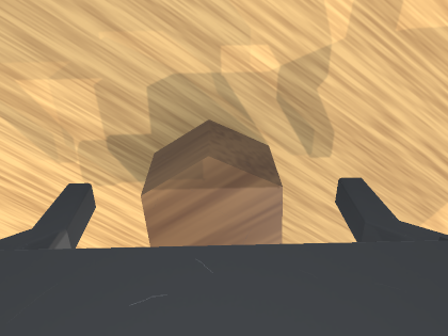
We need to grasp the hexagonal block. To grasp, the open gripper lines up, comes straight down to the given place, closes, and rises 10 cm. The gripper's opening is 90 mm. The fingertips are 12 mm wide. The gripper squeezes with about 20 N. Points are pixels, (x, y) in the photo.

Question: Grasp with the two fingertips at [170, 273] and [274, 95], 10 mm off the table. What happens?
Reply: It's held firmly, and lifts cleanly.
